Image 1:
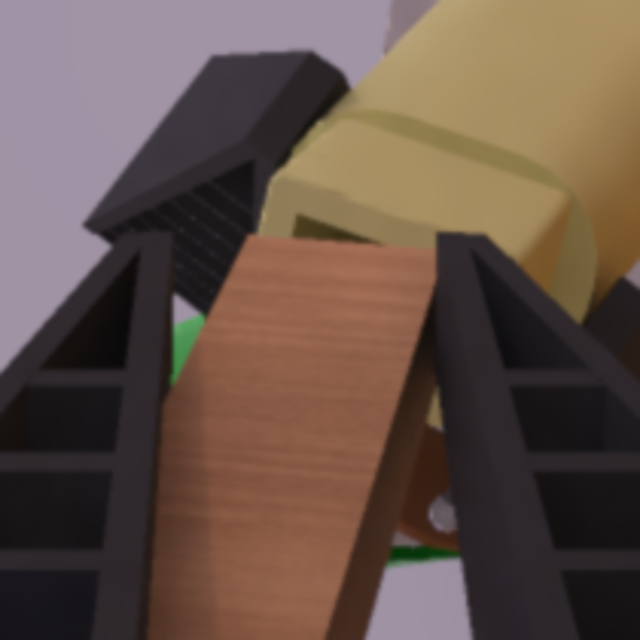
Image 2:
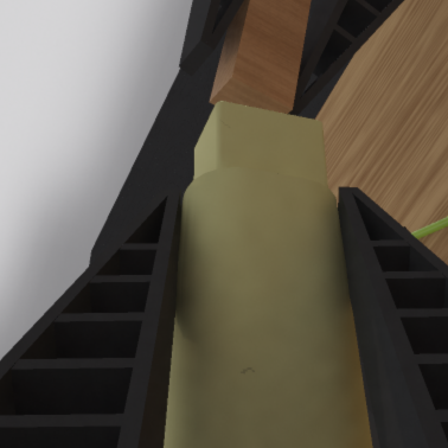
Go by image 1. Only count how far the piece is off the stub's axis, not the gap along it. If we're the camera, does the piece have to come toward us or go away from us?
toward us
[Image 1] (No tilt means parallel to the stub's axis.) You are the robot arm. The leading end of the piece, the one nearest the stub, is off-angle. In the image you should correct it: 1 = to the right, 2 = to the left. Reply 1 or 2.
1
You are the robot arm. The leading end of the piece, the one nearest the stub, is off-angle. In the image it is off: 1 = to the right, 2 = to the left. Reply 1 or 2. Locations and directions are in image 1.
2
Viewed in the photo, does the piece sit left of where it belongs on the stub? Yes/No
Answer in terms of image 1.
No
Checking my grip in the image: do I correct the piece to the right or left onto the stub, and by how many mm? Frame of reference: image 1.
Left, 2.2 mm
